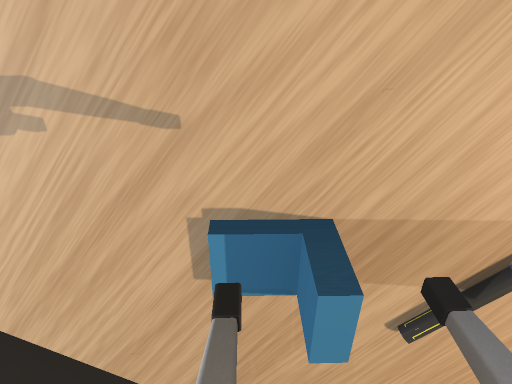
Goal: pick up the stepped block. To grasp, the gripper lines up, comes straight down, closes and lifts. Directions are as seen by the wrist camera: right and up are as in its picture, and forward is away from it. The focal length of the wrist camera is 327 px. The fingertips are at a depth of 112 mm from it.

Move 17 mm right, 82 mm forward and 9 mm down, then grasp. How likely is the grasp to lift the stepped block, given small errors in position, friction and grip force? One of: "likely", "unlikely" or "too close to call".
likely

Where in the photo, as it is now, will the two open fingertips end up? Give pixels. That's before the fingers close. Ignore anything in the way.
(276, 263) and (381, 261)

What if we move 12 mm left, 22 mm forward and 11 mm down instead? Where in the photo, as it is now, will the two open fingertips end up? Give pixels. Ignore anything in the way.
(213, 301) and (364, 297)

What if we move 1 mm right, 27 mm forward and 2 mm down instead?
(246, 275) and (391, 271)
